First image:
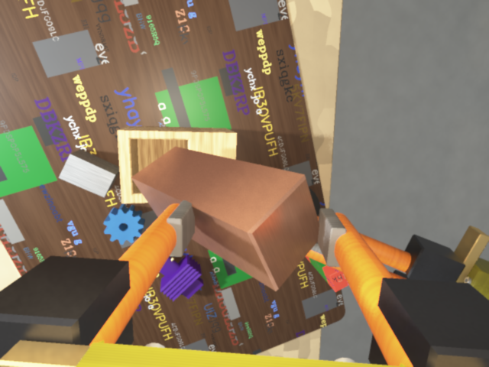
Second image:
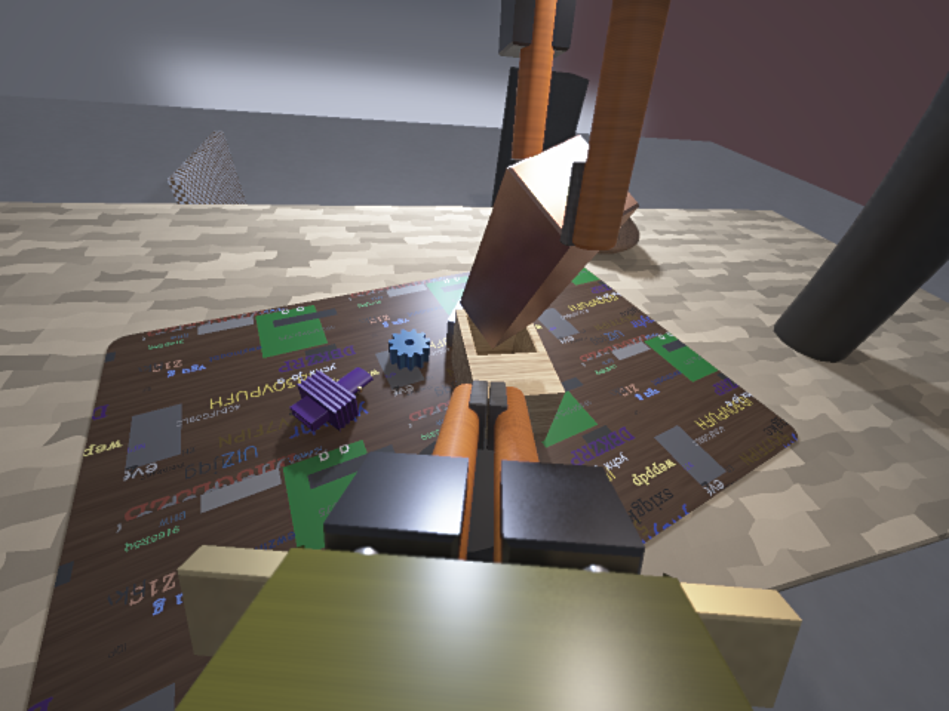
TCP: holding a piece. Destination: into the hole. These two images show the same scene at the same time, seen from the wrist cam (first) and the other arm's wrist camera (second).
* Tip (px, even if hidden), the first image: (166, 182)
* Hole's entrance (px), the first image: (160, 167)
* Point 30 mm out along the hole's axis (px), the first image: (158, 175)
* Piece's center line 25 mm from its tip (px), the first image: (183, 189)
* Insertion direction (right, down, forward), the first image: [-0.21, -0.24, 0.95]
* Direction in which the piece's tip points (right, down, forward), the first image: [-0.66, -0.20, 0.73]
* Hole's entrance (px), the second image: (500, 332)
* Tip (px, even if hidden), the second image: (497, 312)
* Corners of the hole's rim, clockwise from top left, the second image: (466, 315), (520, 313), (537, 351), (477, 354)
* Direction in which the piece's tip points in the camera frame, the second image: [-0.19, 0.30, 0.94]
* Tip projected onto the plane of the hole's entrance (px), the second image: (493, 337)
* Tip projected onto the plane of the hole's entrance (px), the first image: (167, 175)
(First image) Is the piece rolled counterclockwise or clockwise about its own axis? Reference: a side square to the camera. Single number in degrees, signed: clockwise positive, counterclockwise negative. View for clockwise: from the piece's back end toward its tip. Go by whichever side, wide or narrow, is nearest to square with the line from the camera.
+32
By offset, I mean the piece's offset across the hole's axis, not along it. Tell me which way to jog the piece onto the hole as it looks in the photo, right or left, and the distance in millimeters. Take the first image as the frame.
Left, 5 millimeters
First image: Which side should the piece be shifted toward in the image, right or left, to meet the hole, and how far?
Left, 5 mm
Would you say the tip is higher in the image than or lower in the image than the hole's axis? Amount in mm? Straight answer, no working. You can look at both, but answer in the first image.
7 mm lower
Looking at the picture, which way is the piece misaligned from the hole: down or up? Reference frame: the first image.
Down
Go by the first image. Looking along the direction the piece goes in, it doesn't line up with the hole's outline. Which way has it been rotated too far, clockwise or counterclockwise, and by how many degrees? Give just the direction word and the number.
counterclockwise 30
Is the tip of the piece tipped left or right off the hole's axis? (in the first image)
Left
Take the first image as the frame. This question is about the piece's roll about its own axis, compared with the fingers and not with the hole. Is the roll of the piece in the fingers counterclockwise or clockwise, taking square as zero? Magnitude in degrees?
30° counterclockwise
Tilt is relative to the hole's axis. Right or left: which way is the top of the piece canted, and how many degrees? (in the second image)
Right, 10 degrees
